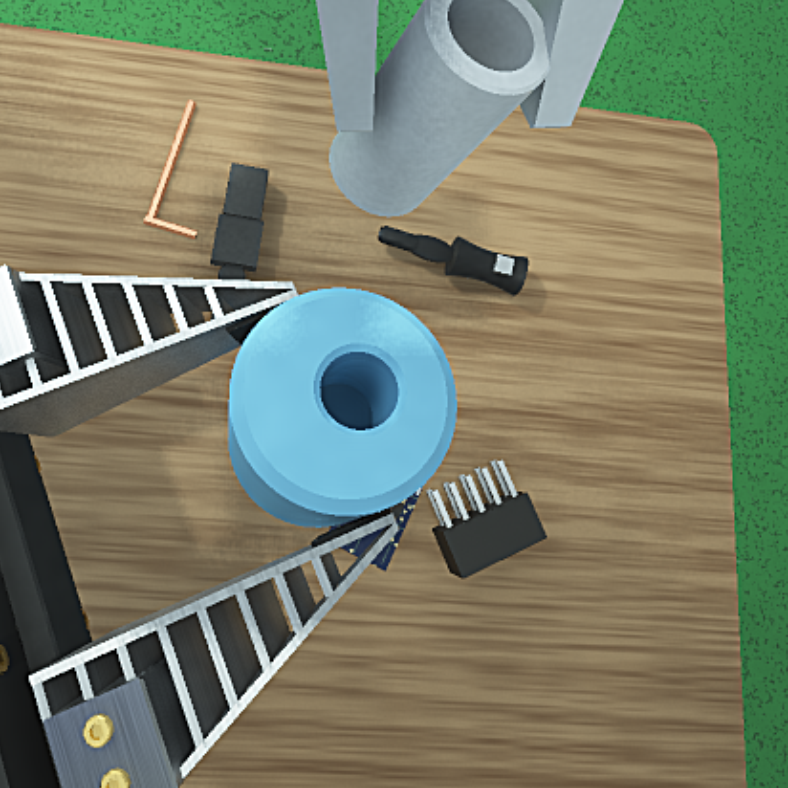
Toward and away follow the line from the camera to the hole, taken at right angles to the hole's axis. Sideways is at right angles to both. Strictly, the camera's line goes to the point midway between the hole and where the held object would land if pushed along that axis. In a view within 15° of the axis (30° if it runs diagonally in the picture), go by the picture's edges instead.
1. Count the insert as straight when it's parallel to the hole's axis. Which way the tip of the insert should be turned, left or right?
It should be turned to the right.
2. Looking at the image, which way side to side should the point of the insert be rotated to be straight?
Right
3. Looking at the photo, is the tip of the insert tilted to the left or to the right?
To the left.
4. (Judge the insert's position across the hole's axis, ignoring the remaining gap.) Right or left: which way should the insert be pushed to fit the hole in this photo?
It should be pushed to the right.
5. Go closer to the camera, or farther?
Closer.
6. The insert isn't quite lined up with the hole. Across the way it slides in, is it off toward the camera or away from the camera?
away
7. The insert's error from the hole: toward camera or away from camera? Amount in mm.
Away from camera, 11 mm.
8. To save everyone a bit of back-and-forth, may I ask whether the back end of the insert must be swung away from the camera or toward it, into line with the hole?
Toward
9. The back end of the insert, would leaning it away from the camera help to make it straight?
No
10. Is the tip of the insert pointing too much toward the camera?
Yes
